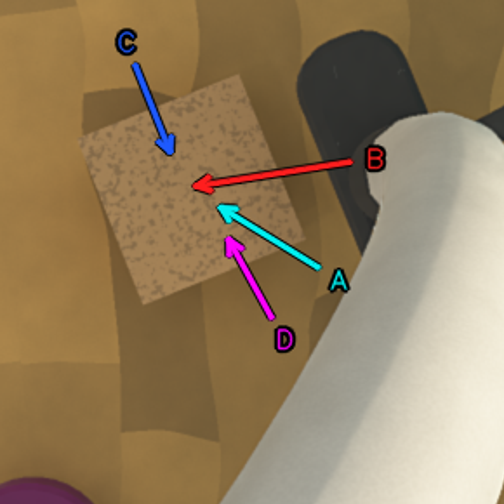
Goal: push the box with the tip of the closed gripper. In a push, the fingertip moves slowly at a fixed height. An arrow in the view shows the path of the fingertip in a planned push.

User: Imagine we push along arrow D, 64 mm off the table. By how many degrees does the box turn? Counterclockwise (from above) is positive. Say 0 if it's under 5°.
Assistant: 0
